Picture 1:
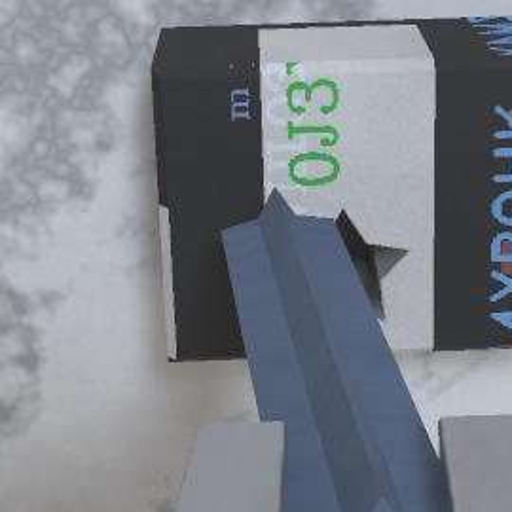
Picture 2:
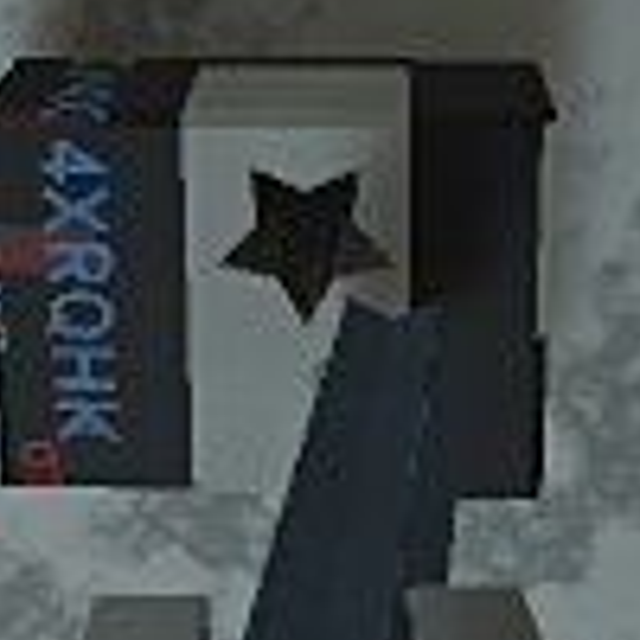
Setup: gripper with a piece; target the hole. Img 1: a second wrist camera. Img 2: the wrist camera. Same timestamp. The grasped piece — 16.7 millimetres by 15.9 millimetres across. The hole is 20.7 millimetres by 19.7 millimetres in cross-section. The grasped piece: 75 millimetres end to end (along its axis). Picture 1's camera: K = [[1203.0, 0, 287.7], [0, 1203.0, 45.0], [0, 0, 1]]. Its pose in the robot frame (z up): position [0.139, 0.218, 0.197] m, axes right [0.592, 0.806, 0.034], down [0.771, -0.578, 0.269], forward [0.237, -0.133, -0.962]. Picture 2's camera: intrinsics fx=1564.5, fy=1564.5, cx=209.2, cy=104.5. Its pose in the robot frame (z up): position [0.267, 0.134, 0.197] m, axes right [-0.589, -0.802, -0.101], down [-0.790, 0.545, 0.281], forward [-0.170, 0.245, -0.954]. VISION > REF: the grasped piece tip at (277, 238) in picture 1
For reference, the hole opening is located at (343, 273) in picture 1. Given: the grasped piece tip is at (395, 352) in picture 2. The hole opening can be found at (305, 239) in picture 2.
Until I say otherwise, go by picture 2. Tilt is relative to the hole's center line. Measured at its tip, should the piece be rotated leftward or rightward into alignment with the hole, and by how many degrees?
Leftward, 6°
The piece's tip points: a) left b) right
b
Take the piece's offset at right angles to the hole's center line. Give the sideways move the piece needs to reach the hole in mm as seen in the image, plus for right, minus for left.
-10.8 mm
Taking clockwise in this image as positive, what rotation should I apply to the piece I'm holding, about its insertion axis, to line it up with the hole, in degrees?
+2°
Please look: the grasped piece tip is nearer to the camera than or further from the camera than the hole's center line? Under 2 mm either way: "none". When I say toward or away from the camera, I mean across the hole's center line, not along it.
further
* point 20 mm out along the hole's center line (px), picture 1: (355, 337)
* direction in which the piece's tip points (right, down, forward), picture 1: [-0.14, -0.26, 0.96]
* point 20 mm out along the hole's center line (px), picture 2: (297, 308)
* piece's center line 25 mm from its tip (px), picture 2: (372, 463)
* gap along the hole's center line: 8.4 mm
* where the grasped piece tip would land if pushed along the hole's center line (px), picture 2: (394, 322)
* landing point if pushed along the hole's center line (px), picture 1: (275, 215)
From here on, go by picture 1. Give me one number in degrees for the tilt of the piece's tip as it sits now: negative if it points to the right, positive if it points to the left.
+6°
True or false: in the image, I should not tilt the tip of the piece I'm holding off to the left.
True
